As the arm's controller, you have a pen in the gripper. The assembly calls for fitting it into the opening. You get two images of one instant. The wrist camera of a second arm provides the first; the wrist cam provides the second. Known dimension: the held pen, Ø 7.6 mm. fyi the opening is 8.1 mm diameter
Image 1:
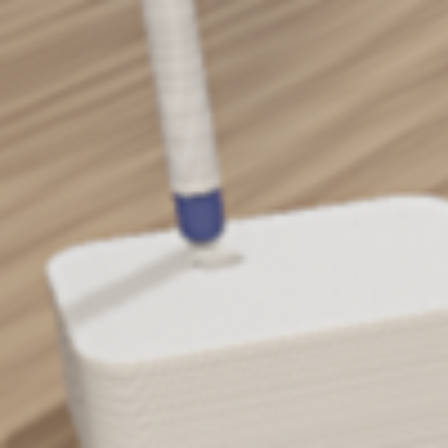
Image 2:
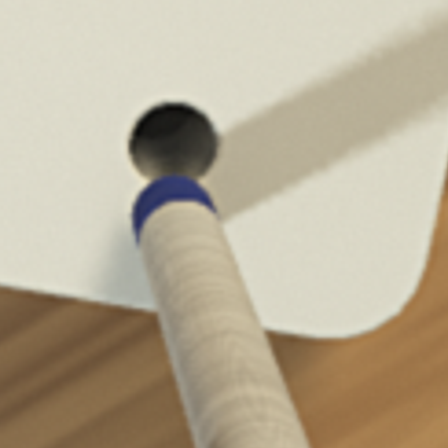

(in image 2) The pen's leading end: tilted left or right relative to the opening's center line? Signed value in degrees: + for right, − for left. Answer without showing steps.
-1
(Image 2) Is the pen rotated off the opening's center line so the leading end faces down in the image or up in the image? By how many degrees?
Up, 4°
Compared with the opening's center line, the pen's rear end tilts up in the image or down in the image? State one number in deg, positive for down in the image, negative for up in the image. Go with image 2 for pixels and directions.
4
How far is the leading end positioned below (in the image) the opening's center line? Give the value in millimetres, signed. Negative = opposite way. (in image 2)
5.7
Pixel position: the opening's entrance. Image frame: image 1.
(216, 259)
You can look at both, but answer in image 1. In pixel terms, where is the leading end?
(204, 238)
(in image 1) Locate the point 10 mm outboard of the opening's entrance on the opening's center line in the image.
(210, 199)
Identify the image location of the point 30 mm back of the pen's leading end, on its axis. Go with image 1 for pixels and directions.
(175, 53)
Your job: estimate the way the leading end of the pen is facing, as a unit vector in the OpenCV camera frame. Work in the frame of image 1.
[0.07, 0.92, 0.38]
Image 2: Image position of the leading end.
(171, 211)
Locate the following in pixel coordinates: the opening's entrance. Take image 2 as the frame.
(173, 146)
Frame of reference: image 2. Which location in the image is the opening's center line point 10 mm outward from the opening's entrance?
(184, 172)
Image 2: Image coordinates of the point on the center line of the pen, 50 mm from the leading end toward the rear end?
(244, 427)
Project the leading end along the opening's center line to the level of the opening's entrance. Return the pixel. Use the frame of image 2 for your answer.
(169, 207)
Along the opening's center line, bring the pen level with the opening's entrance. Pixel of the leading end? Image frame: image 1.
(205, 248)
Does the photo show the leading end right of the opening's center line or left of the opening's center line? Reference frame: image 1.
Left
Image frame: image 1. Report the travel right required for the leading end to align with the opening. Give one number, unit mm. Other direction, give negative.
1.6
